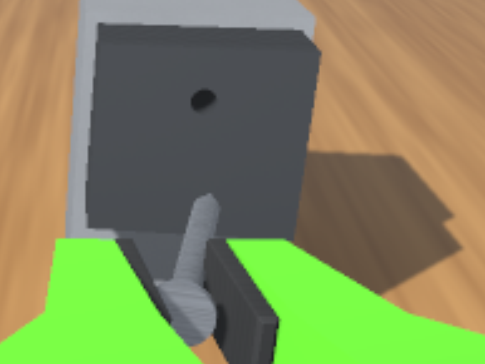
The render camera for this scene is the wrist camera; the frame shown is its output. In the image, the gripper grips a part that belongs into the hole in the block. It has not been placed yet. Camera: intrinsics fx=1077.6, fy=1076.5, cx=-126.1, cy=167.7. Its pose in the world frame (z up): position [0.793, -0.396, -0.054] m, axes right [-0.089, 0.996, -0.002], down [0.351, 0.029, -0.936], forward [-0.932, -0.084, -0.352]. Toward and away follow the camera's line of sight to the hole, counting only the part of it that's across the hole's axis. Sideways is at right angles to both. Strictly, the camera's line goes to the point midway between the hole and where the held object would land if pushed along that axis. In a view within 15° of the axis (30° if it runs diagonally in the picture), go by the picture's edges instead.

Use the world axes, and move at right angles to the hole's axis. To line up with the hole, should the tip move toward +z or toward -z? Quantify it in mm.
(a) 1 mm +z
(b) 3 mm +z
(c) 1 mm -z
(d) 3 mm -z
b

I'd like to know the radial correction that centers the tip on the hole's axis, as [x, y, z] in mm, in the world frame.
[0.2, 3.1, 2.9]

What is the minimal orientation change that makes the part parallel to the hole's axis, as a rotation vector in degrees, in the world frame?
[0, 1, 12]

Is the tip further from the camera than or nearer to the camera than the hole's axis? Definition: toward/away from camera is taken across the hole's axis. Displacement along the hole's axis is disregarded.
Further

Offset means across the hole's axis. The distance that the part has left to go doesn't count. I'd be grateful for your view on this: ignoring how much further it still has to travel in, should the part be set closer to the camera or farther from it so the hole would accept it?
closer

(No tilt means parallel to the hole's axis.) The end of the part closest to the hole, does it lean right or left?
It leans right.

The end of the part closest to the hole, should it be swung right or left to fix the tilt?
It should be swung left.

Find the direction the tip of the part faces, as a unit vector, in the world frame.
[-0.96, 0.27, -0.01]

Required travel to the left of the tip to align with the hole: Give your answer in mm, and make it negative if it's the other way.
-4

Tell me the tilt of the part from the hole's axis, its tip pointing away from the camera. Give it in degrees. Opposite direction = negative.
6

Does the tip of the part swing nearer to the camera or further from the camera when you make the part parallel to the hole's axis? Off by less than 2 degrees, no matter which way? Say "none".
Nearer

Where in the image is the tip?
(209, 195)

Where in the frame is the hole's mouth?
(203, 101)

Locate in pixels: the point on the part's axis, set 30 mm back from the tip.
(186, 285)

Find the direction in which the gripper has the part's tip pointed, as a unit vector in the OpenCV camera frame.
[0.36, -0.32, 0.88]

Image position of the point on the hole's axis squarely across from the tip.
(236, 176)

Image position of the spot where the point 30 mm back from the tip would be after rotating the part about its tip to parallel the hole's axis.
(244, 295)

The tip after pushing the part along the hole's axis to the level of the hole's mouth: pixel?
(182, 117)

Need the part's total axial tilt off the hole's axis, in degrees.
12 degrees

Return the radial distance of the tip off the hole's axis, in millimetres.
4 mm
